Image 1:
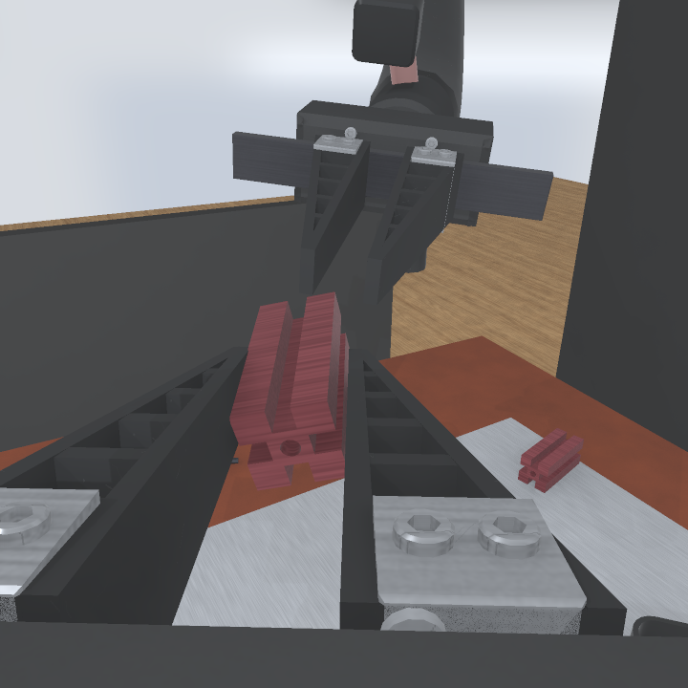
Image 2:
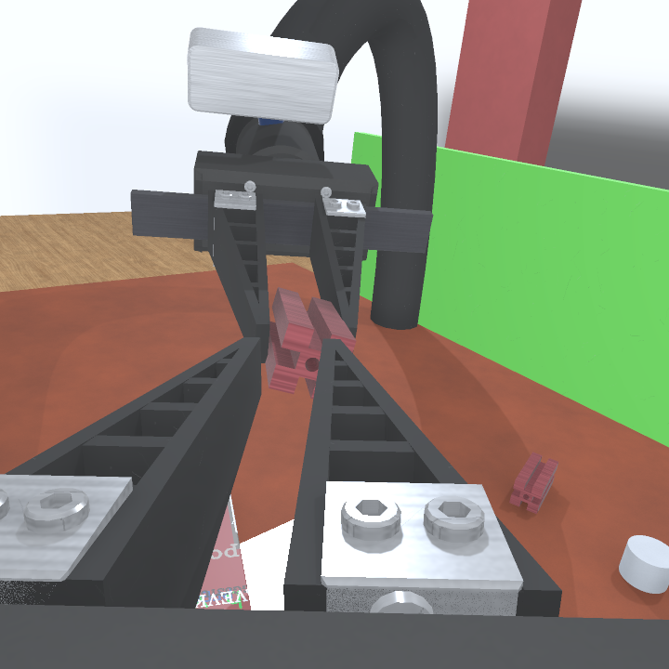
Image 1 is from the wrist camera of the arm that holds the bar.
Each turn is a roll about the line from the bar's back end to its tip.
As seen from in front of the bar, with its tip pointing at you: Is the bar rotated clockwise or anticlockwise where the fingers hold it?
clockwise

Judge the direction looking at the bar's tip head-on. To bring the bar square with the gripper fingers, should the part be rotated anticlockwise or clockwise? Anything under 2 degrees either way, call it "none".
anticlockwise

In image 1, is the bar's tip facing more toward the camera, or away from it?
away

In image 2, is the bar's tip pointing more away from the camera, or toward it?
toward

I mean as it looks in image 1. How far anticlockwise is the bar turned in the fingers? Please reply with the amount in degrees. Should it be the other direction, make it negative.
13
